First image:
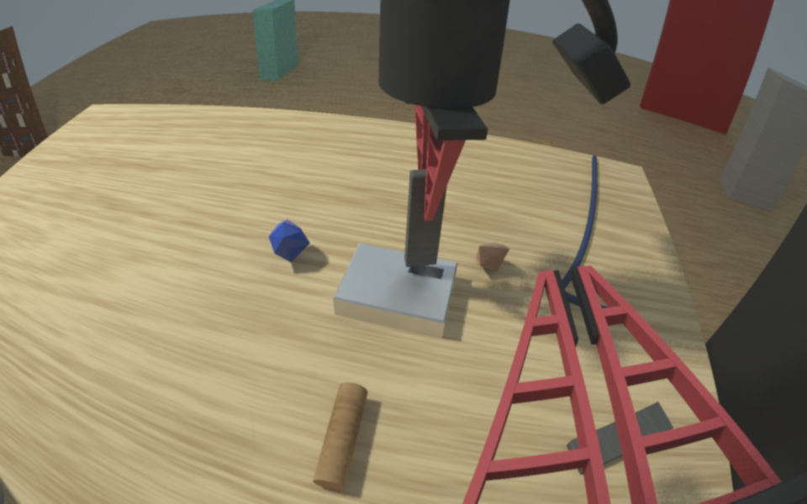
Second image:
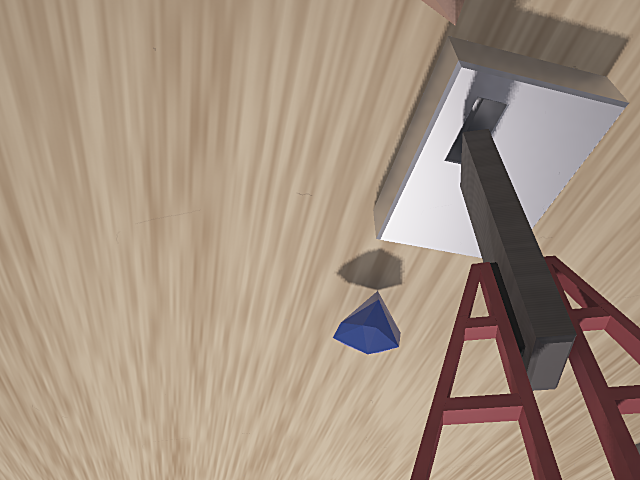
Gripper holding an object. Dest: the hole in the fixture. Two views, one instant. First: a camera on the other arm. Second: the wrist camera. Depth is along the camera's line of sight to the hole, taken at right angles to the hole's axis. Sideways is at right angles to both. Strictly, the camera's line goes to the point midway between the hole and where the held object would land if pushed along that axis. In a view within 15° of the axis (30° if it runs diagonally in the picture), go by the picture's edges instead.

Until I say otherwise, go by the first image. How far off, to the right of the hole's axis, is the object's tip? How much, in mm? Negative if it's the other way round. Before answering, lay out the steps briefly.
Tip at [420, 262], hole at [426, 270]
Gap along the axis ≈ 6.0 mm
Pushed straight in, it lands at [419, 269]
Its miss has a component of 6.7 px left
Scale that way ≈ 1.5 px/mm
Offset = 6.7 / 1.5 = 4.5 mm
Answer: -4.5
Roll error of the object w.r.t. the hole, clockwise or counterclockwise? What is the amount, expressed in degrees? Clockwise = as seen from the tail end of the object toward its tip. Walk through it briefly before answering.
Across its tip, its midline runs from [406, 264] to [433, 261]
Matched to the hole, that would run from [406, 260] to [433, 265]
So it's rolled about 23° counterclockwise
Answer: 23 degrees counterclockwise
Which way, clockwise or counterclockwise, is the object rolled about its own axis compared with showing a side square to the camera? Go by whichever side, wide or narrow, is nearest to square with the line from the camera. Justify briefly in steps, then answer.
Across its tip, its midline runs from [406, 264] to [433, 261]
Square to the camera, that would run from [406, 261] to [434, 264]
So it's rolled about 15° counterclockwise
Answer: counterclockwise
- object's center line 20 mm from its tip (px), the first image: [422, 240]
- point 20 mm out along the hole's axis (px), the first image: [428, 248]
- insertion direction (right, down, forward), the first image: [-0.04, 0.72, 0.69]
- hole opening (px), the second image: [475, 133]
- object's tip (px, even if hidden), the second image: [472, 157]
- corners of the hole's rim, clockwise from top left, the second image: [478, 98], [507, 105], [472, 165], [445, 160]
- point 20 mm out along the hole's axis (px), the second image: [490, 174]
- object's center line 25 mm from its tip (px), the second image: [492, 212]
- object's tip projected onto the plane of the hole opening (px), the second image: [468, 145]
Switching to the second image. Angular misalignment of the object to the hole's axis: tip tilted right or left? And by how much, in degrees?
0 degrees
